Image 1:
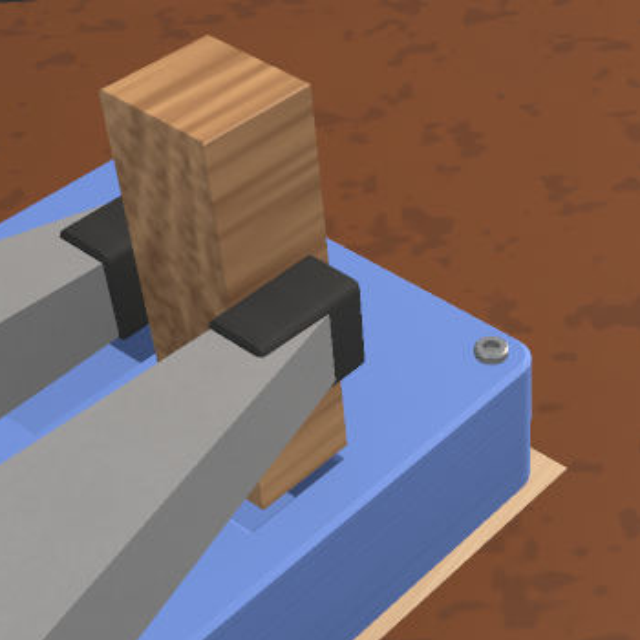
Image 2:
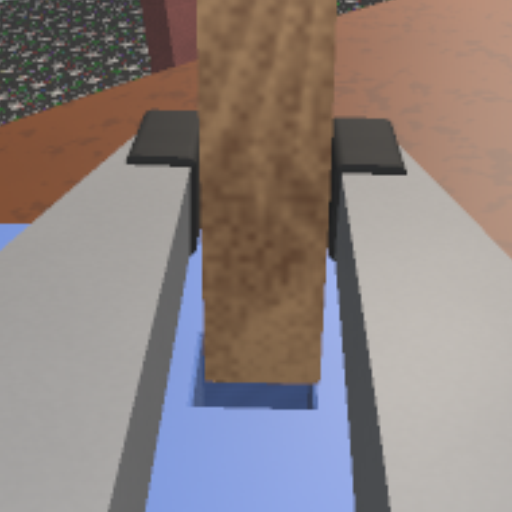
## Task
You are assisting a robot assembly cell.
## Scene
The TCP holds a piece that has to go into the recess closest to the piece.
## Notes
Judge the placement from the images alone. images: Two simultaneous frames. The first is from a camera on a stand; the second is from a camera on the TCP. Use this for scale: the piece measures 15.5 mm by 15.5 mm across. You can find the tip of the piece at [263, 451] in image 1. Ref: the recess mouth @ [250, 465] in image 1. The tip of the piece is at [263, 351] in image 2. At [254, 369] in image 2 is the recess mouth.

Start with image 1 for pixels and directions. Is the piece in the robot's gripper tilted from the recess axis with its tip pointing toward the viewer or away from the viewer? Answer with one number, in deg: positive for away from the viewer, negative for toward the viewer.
-1
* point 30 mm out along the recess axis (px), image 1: [218, 286]
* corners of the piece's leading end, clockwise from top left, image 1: [178, 457], [263, 396], [347, 446], [263, 511]
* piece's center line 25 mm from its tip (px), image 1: [239, 301]
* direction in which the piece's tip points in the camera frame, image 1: [-0.06, 0.67, 0.74]
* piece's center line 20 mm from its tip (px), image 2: [265, 226]
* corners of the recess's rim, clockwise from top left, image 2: [201, 335], [311, 337], [313, 407], [191, 403]
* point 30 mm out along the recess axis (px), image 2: [257, 177]
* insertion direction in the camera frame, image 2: [0.00, 0.90, 0.43]
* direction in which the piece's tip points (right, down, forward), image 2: [0.01, 0.91, 0.42]
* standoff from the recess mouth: 2.1 mm
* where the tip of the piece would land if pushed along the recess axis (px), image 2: [263, 363]
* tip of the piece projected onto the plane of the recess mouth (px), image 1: [265, 463]
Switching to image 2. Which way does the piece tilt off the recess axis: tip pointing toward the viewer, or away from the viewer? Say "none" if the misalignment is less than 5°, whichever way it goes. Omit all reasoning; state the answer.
none
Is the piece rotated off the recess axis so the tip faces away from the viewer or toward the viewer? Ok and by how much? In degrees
1° toward
